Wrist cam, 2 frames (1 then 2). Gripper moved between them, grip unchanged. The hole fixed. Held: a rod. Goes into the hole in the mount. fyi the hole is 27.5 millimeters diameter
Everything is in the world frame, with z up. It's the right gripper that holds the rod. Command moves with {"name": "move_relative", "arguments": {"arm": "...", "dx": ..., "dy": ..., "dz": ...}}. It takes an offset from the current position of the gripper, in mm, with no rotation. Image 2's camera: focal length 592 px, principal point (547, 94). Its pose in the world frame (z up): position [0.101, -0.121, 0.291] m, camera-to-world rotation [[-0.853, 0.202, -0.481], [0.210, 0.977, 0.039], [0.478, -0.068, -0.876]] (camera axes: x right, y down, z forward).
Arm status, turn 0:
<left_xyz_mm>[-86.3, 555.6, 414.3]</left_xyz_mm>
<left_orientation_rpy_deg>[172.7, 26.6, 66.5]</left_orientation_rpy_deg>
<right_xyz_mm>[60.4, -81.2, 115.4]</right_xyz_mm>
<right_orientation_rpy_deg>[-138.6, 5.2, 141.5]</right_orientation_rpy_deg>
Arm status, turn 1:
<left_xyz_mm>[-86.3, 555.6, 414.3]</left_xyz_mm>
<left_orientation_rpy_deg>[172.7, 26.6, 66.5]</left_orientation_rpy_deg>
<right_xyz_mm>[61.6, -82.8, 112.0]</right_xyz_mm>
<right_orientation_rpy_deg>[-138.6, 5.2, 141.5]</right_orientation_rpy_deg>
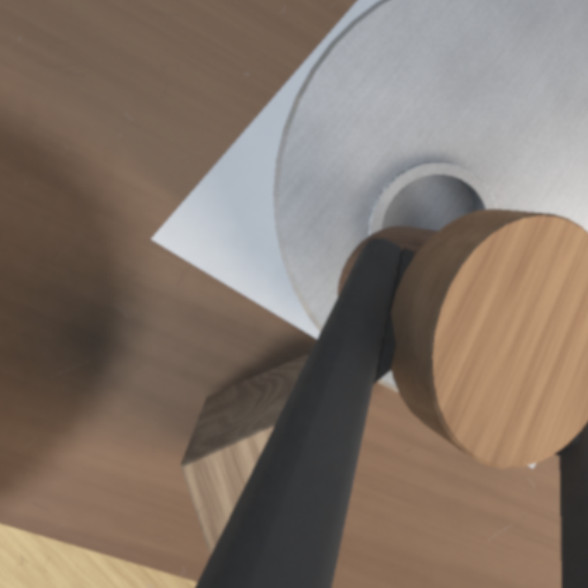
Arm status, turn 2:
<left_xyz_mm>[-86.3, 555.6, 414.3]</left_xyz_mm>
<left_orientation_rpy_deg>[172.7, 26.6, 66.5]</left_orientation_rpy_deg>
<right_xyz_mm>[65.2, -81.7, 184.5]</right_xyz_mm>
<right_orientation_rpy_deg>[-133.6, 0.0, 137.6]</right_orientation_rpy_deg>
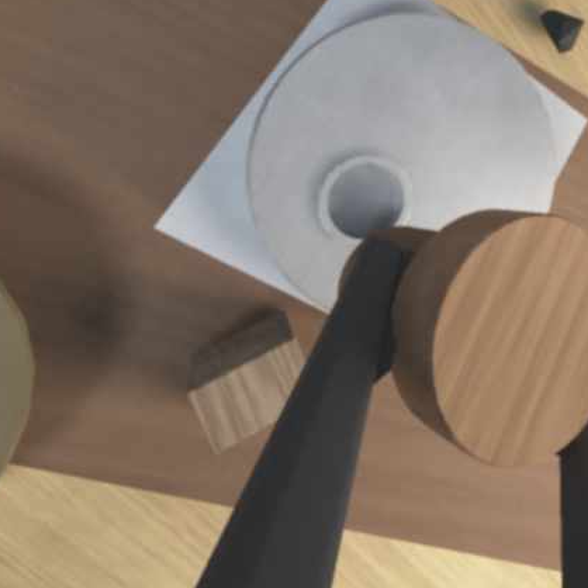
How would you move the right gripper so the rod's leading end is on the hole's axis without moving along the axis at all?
{"name": "move_relative", "arguments": {"arm": "right", "dx": -13.4, "dy": -7.7, "dz": 0.0}}

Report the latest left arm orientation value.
[172.7, 26.6, 66.5]

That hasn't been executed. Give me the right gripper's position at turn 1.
[61.6, -82.8, 112.0]

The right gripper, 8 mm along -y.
{"name": "move_relative", "arguments": {"arm": "right", "dx": 0.0, "dy": -8.0, "dz": 0.0}}
